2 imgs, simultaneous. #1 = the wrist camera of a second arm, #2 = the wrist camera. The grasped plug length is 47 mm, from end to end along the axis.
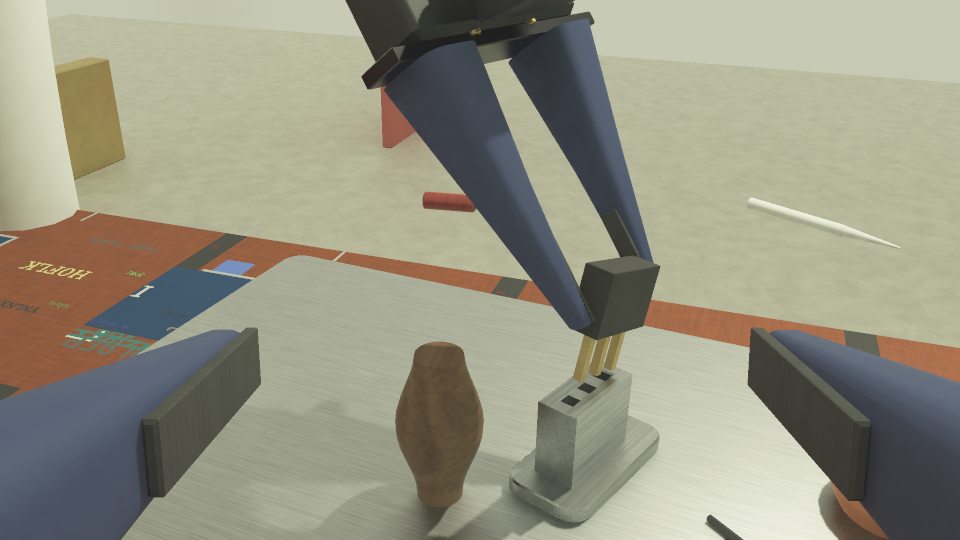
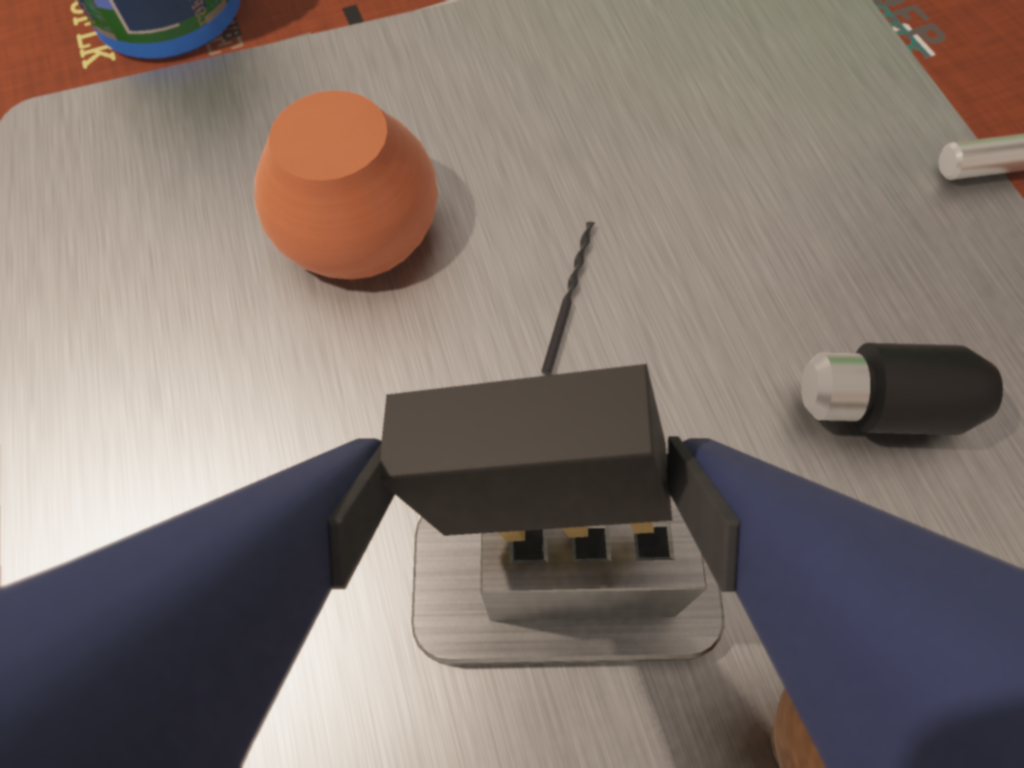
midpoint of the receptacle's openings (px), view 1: (586, 386)
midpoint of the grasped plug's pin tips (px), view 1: (594, 373)
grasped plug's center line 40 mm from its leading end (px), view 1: (619, 281)
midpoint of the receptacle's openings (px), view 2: (590, 542)
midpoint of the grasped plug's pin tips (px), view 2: (578, 527)
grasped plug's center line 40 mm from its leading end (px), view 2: (523, 443)
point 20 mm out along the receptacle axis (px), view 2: (599, 513)
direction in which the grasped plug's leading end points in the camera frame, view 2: [0.27, 0.46, 0.85]
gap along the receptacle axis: 5.6 mm
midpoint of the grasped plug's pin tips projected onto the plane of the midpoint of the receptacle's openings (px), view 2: (576, 535)
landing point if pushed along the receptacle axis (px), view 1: (593, 385)
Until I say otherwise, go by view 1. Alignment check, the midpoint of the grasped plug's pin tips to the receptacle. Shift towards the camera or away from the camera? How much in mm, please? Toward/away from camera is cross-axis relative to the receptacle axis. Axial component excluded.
towards, 1.6 mm
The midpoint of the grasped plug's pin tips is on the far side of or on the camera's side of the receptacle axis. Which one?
far side
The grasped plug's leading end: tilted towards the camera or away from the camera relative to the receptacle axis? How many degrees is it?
towards, 11°
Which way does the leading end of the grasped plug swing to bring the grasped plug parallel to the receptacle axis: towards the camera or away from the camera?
away
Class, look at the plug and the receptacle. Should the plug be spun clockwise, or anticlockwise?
anticlockwise
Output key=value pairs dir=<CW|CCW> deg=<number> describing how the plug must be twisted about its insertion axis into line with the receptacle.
dir=CCW deg=2
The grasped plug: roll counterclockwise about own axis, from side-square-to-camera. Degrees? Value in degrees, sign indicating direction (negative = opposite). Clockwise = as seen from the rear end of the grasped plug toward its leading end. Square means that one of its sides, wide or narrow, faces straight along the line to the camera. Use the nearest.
-26
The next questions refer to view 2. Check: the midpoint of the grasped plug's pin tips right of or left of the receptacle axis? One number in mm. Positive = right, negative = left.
-2.7
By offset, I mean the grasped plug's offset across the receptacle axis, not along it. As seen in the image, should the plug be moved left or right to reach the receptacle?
Right
